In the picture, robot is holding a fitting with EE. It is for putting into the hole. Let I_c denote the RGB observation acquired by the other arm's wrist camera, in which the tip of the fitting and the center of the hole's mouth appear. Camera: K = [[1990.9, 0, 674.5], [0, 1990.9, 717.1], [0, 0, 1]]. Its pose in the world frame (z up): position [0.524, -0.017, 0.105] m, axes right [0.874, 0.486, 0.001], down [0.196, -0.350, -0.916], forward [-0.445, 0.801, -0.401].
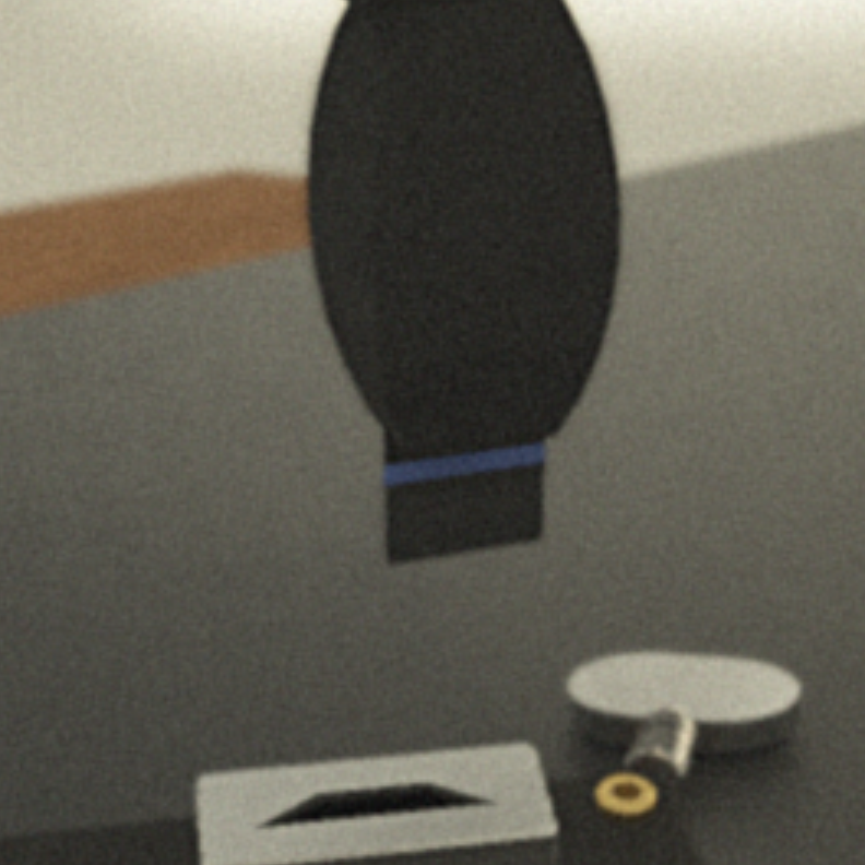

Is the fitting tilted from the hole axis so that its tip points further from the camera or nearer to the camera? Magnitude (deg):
Nearer, 6°

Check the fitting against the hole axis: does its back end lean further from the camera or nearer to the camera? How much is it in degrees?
Further, 6°

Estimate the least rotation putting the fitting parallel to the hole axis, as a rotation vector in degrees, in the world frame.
[5, 3, 0]

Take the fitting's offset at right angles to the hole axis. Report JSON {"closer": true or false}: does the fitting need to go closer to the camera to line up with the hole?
{"closer": true}

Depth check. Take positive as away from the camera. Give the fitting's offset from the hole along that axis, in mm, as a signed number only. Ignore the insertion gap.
+11

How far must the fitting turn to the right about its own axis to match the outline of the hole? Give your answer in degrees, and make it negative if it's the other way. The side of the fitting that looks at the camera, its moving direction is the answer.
-13

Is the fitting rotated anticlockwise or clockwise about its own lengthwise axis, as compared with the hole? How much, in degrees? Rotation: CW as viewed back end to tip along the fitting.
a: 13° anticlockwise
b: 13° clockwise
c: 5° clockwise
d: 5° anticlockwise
a

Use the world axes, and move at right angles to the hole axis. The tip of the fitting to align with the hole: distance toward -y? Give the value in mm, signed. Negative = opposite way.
13

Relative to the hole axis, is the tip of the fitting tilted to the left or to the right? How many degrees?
Left, 1°

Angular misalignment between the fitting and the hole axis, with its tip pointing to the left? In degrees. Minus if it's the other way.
1

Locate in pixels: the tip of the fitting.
(462, 548)

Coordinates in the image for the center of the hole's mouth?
(375, 801)

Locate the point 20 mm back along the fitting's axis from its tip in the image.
(462, 316)

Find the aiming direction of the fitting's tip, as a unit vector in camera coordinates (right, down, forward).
[-0.05, 0.86, 0.52]

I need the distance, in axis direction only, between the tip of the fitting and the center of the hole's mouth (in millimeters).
17 mm

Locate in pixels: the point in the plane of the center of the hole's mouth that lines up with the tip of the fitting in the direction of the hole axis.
(463, 716)
